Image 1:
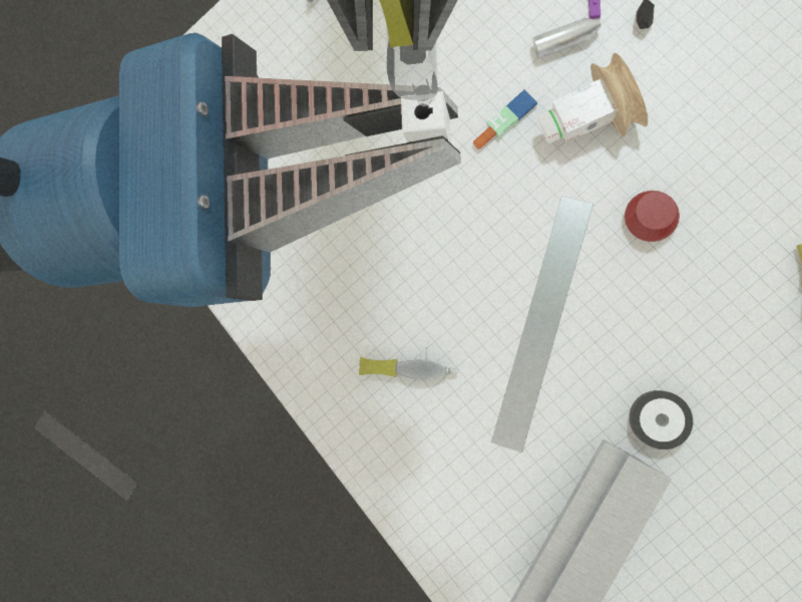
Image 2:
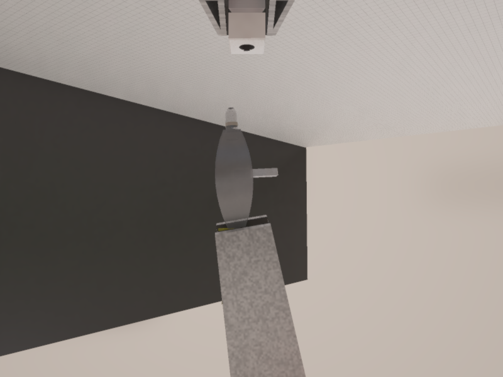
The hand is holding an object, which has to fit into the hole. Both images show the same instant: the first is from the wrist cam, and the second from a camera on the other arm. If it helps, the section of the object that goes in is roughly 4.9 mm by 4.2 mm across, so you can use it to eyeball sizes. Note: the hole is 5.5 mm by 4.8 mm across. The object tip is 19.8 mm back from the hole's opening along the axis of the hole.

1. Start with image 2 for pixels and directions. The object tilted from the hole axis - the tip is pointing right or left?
left

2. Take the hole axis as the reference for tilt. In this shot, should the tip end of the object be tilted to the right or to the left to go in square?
It should be tilted to the right.

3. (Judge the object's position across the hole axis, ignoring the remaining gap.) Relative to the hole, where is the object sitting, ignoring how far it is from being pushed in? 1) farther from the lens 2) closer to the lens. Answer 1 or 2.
1

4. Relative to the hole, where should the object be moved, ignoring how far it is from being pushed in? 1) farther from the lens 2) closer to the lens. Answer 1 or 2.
2
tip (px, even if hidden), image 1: [425, 102]
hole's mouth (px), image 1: [422, 111]
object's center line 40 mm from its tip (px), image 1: [401, 22]
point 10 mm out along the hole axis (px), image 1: [417, 98]
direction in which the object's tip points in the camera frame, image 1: [0.18, 0.15, 0.97]
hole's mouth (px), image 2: [246, 47]
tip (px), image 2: [230, 108]
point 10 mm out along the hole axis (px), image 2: [246, 76]
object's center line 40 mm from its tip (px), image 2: [236, 225]
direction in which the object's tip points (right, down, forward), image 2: [-0.05, -1.00, 0.05]
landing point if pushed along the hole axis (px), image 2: [230, 51]
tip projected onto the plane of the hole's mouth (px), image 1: [434, 127]
